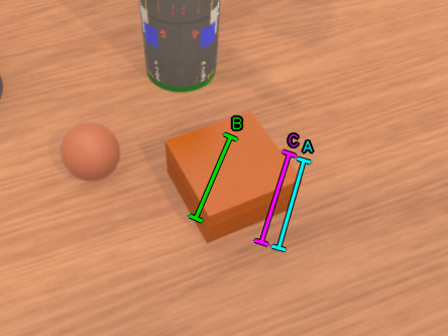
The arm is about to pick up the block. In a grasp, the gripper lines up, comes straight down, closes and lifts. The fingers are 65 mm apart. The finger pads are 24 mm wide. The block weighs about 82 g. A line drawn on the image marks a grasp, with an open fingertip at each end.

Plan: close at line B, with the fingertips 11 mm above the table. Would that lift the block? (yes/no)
no
